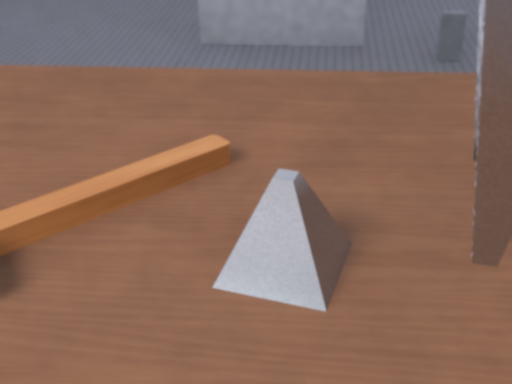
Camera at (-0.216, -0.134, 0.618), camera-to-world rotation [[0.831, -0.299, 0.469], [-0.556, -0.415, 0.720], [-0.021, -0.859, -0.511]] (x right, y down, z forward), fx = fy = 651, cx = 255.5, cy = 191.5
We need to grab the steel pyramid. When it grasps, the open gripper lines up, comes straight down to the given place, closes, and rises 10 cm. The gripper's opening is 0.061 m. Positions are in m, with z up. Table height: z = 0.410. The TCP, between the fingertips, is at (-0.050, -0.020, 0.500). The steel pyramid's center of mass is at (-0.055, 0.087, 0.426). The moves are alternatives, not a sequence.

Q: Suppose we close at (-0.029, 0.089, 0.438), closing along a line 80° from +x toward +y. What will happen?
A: It slips out of the fingers as they lift.

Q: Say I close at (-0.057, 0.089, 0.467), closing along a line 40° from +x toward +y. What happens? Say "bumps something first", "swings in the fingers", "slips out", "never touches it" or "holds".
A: never touches it

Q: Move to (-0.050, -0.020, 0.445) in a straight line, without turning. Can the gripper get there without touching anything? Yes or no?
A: Yes

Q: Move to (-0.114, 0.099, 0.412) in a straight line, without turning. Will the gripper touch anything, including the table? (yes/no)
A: yes
